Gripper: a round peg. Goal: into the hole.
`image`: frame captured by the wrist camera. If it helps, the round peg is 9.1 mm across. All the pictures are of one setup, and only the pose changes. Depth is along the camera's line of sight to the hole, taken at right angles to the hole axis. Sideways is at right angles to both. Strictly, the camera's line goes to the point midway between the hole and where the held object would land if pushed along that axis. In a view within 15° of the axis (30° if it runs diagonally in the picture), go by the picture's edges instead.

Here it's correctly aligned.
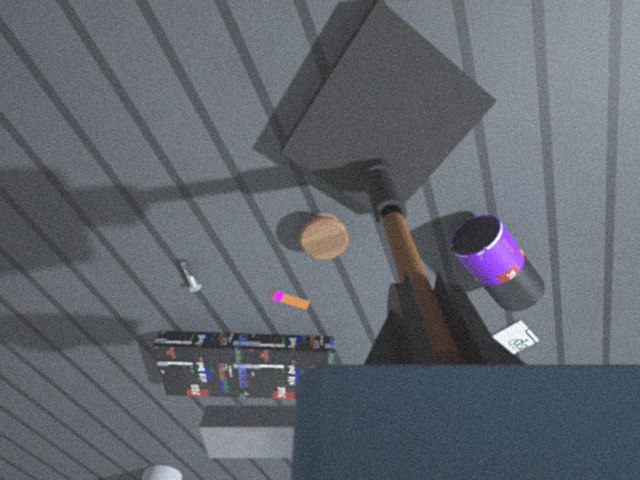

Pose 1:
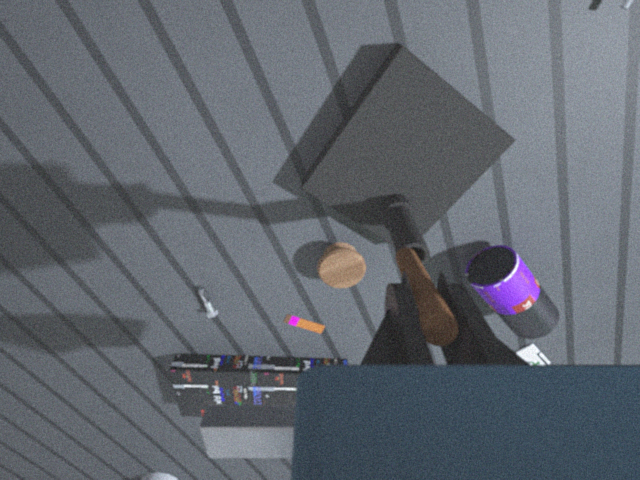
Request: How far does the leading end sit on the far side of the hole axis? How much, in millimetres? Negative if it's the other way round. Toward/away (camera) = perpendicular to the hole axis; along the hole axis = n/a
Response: -3
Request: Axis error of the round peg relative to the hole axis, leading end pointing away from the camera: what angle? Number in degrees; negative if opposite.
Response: 21
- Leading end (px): (405, 257)
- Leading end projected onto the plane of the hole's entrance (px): (404, 254)
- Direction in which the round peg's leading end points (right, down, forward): [0.12, -0.20, 0.97]

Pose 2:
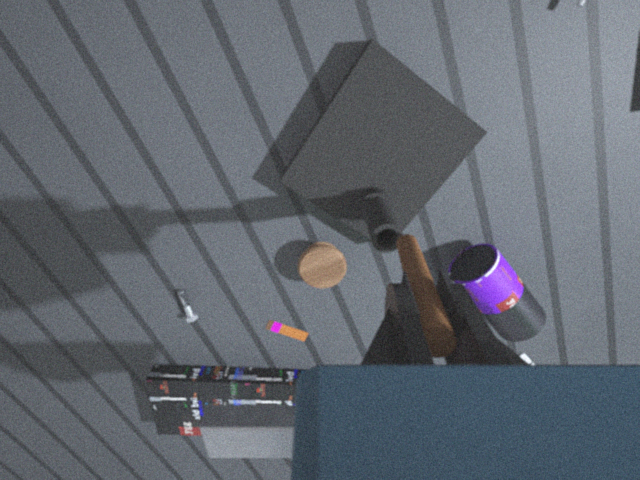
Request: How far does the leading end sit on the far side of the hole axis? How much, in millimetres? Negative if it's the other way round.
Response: 4
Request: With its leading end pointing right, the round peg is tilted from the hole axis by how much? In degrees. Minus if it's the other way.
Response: 3
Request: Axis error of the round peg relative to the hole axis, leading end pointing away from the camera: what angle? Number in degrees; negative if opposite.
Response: 9
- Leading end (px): (406, 243)
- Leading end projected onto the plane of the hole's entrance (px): (405, 239)
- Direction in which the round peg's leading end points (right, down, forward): [0.12, -0.32, 0.94]
